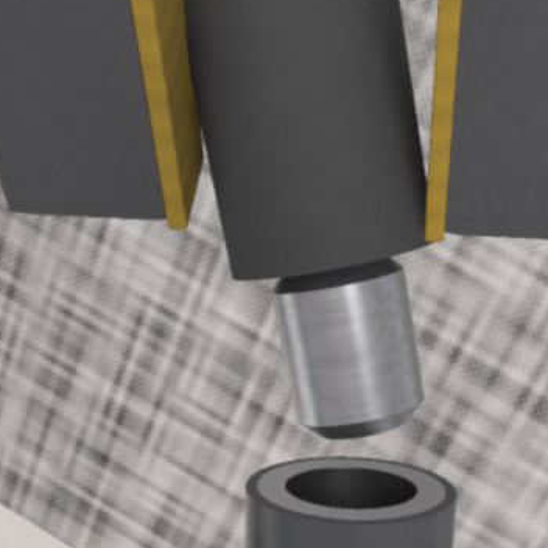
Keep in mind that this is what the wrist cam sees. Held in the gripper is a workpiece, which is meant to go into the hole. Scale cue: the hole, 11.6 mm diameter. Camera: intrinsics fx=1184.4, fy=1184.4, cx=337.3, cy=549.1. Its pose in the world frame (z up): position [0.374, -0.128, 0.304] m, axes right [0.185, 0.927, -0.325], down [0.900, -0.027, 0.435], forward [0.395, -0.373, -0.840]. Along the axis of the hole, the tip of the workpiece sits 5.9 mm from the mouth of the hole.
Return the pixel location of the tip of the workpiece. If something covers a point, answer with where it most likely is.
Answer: (363, 426)

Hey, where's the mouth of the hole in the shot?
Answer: (351, 487)

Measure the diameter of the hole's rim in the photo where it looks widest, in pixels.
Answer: 133

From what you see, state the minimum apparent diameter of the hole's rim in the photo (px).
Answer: 42

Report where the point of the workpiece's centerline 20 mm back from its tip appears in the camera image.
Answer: (319, 181)

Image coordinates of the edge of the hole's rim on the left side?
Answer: (284, 484)

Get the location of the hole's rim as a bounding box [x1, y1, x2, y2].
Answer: [284, 467, 417, 510]

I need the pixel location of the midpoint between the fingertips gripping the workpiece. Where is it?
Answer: (310, 200)

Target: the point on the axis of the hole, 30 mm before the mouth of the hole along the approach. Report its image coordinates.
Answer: (367, 122)

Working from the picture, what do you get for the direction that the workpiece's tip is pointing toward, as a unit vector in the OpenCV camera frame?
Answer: [0.18, 0.93, 0.32]

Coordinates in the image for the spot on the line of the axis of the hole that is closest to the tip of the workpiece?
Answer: (354, 421)

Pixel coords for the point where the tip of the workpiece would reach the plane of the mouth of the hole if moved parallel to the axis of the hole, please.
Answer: (360, 493)

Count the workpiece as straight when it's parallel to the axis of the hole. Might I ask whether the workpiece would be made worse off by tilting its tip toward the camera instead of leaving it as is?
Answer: Yes

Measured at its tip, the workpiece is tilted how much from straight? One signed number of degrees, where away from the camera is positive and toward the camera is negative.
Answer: -2.0°

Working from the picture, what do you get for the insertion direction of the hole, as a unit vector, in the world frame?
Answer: [0.97, -0.20, 0.11]

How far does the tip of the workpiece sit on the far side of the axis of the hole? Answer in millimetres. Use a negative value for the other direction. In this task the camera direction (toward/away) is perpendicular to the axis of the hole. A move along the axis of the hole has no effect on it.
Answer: -1.3

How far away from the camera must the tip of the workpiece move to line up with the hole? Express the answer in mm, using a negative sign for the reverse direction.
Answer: 1.3

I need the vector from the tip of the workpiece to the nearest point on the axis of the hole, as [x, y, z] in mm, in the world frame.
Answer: [-0.1, -1.2, -1.0]

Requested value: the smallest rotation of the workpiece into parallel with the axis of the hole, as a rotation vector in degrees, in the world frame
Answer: [1, -2, -12]

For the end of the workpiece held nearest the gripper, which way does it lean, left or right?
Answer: left

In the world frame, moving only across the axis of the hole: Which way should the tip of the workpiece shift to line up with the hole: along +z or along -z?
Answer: -z
